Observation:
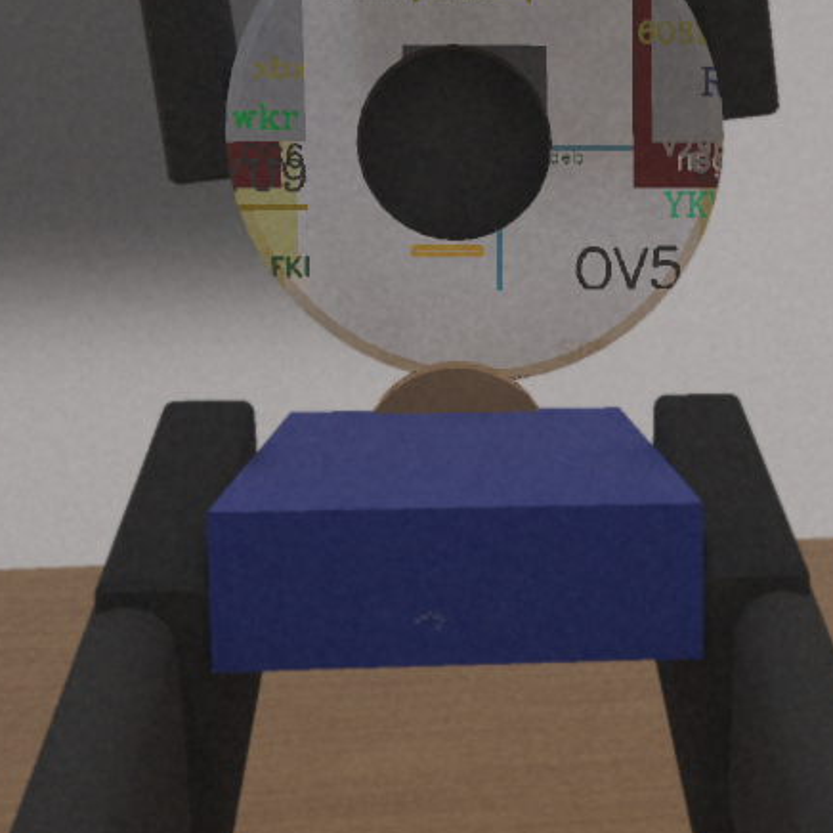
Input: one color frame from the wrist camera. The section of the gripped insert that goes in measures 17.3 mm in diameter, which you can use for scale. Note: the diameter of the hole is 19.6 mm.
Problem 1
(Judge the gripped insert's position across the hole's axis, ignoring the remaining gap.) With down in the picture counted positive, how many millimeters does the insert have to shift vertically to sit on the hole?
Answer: -29 mm
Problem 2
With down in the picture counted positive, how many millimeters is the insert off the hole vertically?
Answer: 29 mm
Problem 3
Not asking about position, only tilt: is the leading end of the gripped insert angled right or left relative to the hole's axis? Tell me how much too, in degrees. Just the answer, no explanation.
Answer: 0°
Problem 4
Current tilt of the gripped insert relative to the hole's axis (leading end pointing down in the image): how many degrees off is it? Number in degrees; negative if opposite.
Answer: 0
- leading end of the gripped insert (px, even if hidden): (457, 453)
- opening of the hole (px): (454, 143)
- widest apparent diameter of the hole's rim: 198 px
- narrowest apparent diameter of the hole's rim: 192 px
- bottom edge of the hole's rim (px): (456, 240)
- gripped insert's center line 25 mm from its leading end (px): (458, 491)
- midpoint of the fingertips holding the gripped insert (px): (458, 521)
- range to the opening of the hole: 19.9 cm
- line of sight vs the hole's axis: 2°
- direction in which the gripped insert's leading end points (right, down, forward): [-0.11, -0.13, 0.99]
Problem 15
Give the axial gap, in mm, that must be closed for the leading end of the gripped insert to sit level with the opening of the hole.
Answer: Unclear from nearly end-on: probably 6 to 27 mm. A look from the side would settle it.
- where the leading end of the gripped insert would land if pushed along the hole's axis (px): (458, 428)
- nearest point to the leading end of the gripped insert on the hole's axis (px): (452, 135)
